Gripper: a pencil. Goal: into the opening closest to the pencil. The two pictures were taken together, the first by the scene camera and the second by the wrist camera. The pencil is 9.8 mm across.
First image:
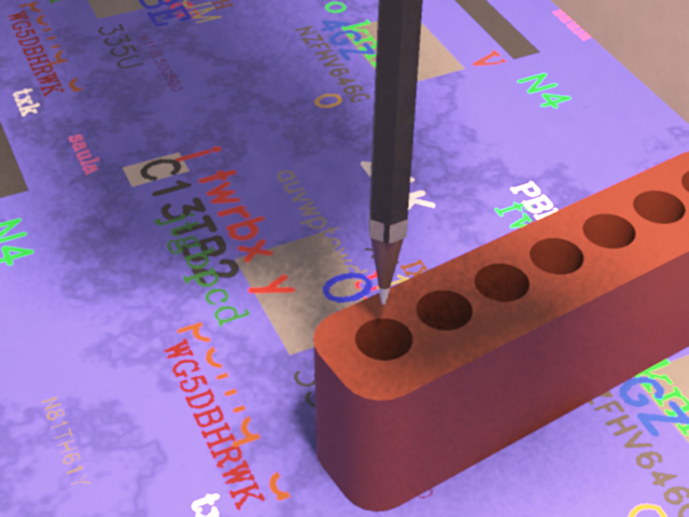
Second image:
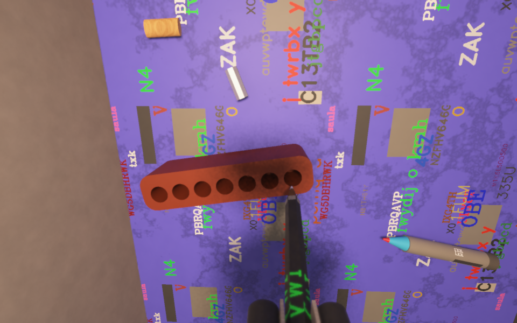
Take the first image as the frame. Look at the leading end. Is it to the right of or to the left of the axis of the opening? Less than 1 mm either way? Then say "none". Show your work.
Leading end at (383, 303), opening at (383, 339)
Gap along the axis ≈ 8.2 mm
Pushed straight in, it lands at (382, 326)
Its miss has a component of 1.6 px to the left
Scale that way ≈ 4.1 px/mm
Offset = 1.6 / 4.1 = 0.4 mm
Answer: none
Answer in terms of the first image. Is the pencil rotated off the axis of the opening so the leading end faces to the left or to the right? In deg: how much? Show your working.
Leading end at (383, 303)
50 mm back along its center line: (393, 122)
If it were straight, that would be at (388, 136)
The difference has a component of 4.7 px to the right
At about 4.68 px/mm, that's 4.7 / 4.68 = 1.0 mm
Its tail end leans asin(1.0 / 50) = 1° that way, so its leading end points to the left
Answer: Left, 1°
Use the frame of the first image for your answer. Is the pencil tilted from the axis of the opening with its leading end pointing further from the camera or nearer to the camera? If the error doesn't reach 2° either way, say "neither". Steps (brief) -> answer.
Leading end at (383, 303)
50 mm back along its center line: (393, 122)
If it were straight, that would be at (388, 136)
The difference has a component of 15.1 px further from the camera
At about 2.83 px/mm, that's 15.1 / 2.83 = 5.3 mm
Its tail end leans asin(5.3 / 50) = 6° that way, so its leading end points nearer to the camera
Answer: Nearer
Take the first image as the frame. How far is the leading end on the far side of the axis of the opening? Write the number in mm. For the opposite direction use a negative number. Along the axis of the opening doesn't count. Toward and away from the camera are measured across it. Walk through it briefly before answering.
The first image: leading end at (383, 303), opening at (383, 339)
The second image: leading end at (291, 186), opening at (292, 178)
Let g be the gap along the axis, d the offset away from the first image's camera, and s the offset to the right in the first image
s ≈ -0.4 mm
In the first image it looks 8.6 mm out along the axis: 0.68 g + 0.73 d = 8.6
In the second image it looks -2.6 mm across the axis (right is positive): -0.7 d - 0.72 s = -2.6
Solving: g = 8.2 mm, d = 4.1 mm
Answer: 4.1
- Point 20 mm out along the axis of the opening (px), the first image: (385, 279)
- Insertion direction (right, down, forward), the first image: [0.00, 0.73, 0.68]
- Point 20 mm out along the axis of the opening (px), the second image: (295, 187)
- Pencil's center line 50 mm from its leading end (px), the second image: (293, 227)
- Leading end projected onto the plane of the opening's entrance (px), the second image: (290, 182)
